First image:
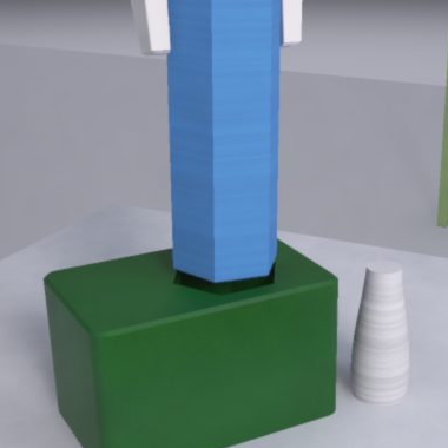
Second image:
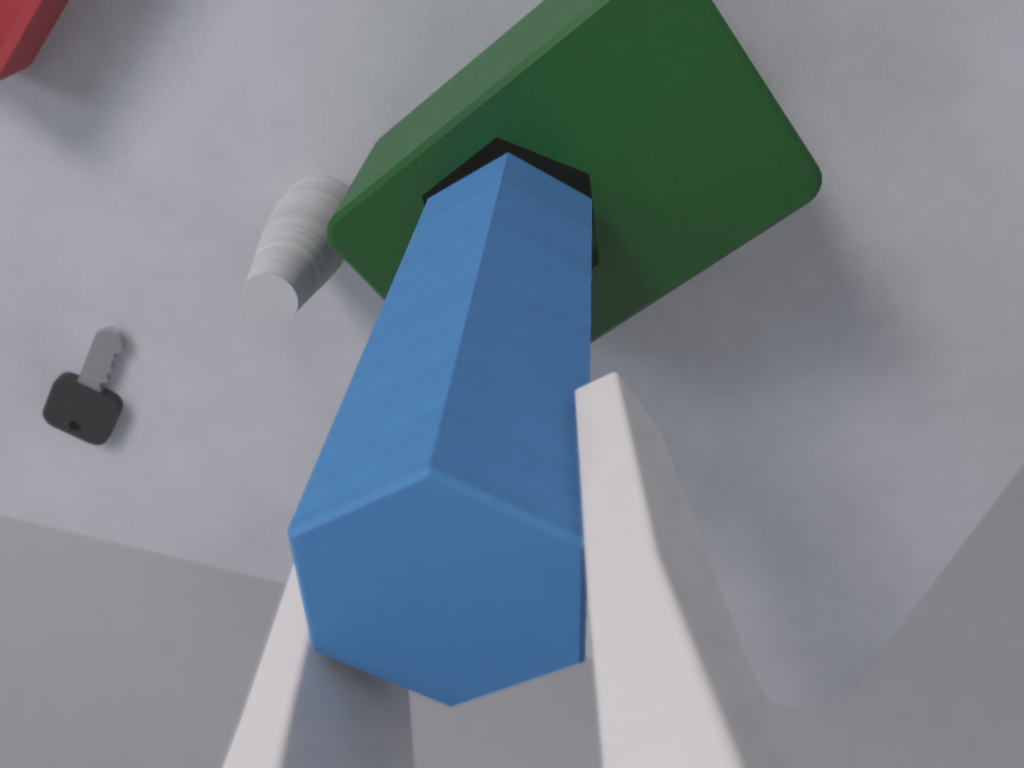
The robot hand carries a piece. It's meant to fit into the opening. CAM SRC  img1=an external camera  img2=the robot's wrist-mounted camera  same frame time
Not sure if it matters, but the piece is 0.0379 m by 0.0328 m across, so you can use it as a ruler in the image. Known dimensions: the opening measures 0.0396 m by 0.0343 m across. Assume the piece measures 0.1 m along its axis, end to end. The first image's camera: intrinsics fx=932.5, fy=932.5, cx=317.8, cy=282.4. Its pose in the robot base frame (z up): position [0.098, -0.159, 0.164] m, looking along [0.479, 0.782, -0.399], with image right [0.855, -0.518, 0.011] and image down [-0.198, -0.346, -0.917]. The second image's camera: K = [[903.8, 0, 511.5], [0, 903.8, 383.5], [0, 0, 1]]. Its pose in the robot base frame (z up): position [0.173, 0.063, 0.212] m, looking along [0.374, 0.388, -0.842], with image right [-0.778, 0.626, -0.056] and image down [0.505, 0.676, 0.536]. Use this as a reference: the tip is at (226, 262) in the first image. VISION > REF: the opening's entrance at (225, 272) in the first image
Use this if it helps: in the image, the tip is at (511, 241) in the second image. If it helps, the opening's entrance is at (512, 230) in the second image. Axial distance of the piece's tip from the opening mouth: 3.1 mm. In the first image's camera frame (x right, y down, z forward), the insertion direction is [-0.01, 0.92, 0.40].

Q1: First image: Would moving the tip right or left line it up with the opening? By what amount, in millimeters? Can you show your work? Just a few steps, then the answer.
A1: Tip at (226, 262), opening at (225, 272)
Gap along the axis ≈ 3.1 mm
Pushed straight in, it lands at (226, 271)
Its miss has a component of 0.9 px right
Scale that way ≈ 2.87 px/mm
Offset = 0.9 / 2.87 = 0.3 mm
So: 0.3 mm left
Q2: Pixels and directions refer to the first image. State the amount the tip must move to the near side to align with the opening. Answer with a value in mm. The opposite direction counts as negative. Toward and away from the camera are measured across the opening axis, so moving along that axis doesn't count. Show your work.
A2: The first image: tip at (226, 262), opening at (225, 272)
The second image: tip at (511, 241), opening at (512, 230)
Let g be the gap along the axis, d the offset away from the first image's camera, and s the offset to the right in the first image
s ≈ 0.3 mm
In the first image it looks 3.3 mm out along the axis: 0.92 g + 0.39 d = 3.3
In the second image it looks 2.2 mm out along the axis: 0.39 g + 0.86 d + 0.33 s = 2.2
Solving: g = 3.2 mm, d = 1.0 mm
So: 1.0
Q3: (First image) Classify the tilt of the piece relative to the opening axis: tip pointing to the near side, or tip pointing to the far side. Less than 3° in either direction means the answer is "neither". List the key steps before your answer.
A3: If it were straight, the piece would be seen about 68° from end-on
It's seen about 68° from end-on
Its tail end leans 68 - 68 = 0°
So: neither
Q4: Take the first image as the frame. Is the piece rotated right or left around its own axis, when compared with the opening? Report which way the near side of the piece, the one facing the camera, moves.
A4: left
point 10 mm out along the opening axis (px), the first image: (224, 245)
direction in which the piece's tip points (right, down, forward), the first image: [-0.03, 0.92, 0.40]
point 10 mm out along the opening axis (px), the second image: (509, 250)
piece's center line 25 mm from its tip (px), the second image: (500, 297)
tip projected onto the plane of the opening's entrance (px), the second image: (511, 235)
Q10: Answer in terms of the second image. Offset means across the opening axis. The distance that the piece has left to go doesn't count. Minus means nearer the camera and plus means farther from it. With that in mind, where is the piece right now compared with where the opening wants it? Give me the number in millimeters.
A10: +1.1 mm
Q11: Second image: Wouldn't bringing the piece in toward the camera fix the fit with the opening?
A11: Yes
